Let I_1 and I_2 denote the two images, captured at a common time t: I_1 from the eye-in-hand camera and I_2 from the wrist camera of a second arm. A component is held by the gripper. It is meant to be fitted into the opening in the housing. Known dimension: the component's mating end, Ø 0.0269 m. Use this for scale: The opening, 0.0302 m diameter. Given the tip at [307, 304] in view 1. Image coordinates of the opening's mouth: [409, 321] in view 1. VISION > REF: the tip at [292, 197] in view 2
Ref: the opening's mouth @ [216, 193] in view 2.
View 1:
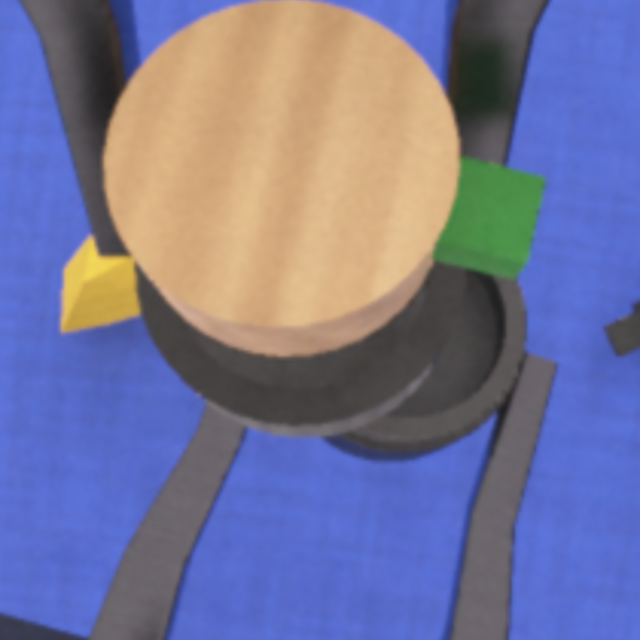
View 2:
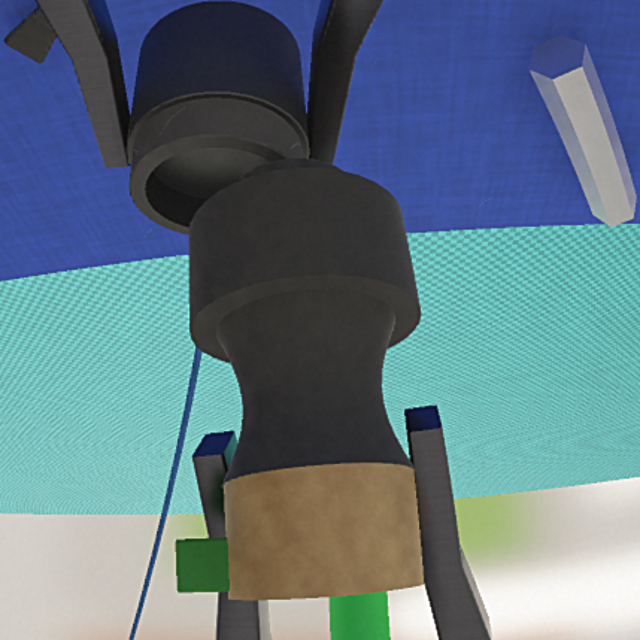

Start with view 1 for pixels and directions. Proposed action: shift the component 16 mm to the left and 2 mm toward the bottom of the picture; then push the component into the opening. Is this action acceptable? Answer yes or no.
No. That move goes the wrong way. Tilt the component's back end 2.4° to the right, pivoting on its tip. Move the component 16 mm to the right and 2 mm toward the bottom of the picture. Then guide it straight in.
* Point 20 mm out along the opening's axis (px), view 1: [422, 298]
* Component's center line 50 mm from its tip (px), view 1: [292, 224]
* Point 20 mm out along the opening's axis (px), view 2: [215, 276]
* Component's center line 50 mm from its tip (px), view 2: [315, 440]
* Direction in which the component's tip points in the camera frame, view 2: [-0.04, -0.94, 0.33]
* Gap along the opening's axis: 3 mm
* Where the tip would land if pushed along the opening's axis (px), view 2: [291, 185]
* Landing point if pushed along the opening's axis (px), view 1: [307, 307]

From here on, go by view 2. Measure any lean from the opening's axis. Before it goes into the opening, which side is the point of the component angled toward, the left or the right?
It's angled toward the left.

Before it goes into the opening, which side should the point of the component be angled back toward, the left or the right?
It should be angled back toward the right.
